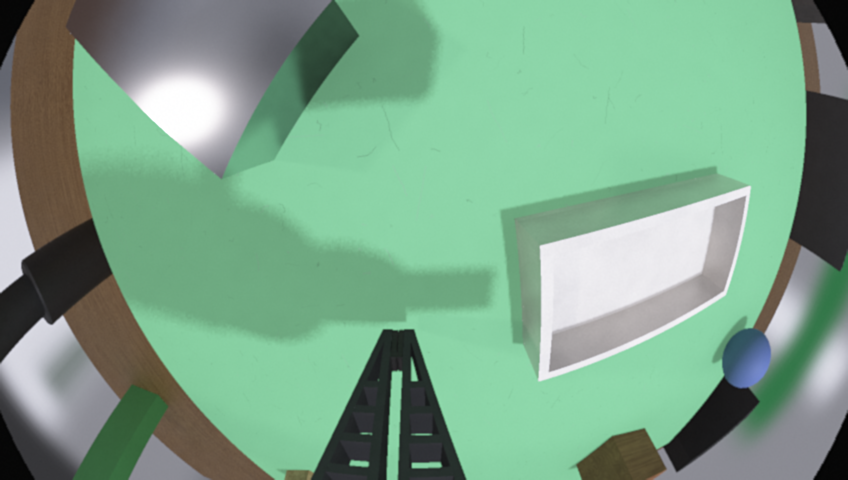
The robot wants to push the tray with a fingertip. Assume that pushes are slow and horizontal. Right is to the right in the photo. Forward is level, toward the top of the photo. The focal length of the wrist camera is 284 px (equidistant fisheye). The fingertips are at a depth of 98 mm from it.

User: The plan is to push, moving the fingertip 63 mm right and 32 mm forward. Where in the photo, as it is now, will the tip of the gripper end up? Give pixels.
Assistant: (582, 253)

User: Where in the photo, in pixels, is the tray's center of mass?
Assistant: (650, 262)

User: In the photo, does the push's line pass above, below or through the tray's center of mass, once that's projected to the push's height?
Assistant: Above it

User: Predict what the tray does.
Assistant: It slides, and turns clockwise by about 10° (seen from above).
